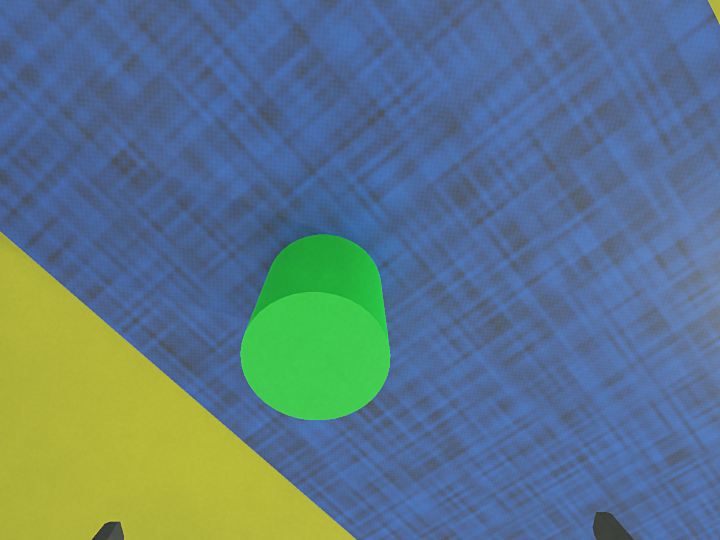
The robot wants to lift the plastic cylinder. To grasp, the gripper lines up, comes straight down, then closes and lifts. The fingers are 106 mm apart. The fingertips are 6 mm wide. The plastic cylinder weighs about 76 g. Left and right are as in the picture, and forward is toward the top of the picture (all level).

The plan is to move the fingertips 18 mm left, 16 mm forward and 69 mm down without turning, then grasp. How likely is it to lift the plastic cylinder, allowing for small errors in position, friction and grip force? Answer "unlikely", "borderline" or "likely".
likely

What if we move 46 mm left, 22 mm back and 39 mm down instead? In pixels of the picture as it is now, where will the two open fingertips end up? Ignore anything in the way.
(37, 475) and (378, 469)

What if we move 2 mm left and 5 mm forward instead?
(108, 511) and (588, 502)

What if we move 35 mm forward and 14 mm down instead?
(121, 361) and (593, 353)

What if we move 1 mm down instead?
(124, 524) and (592, 515)

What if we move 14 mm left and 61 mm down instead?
(154, 374) and (472, 369)

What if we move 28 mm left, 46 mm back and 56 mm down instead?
(130, 490) and (426, 485)

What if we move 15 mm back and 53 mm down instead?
(197, 424) and (516, 419)
